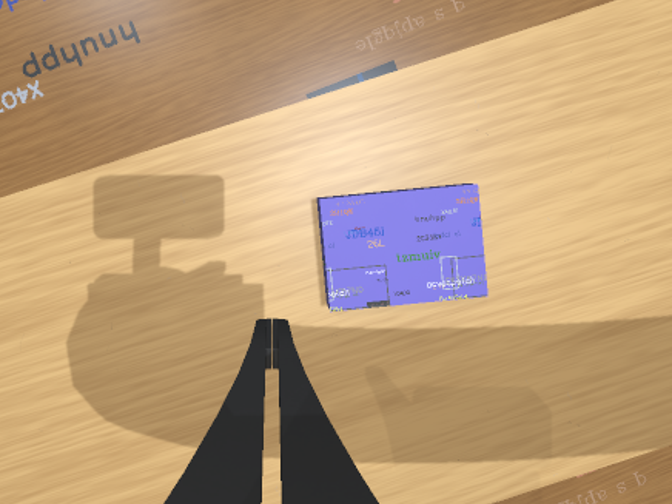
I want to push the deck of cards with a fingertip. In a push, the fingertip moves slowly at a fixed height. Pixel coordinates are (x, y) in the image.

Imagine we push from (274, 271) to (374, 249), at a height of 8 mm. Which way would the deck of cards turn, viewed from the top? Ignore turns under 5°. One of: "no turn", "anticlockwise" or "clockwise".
no turn

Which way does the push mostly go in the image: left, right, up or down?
right
